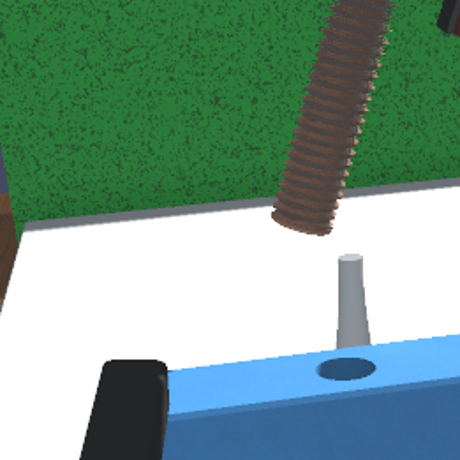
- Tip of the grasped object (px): (300, 224)
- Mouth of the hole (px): (345, 368)
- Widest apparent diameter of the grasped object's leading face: 59 px
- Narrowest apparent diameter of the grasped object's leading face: 14 px
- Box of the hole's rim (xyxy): [315, 357, 376, 380]
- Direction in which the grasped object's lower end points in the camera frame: [-0.25, 0.87, 0.42]
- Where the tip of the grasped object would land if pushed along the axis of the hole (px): (309, 393)

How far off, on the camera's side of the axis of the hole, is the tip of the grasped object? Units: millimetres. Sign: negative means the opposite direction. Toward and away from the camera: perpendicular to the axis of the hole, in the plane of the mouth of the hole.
15.7

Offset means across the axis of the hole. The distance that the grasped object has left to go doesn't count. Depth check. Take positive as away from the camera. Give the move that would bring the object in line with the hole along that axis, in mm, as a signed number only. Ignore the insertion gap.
+15.7

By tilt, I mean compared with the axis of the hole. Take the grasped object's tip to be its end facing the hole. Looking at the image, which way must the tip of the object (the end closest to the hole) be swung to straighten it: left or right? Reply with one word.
right
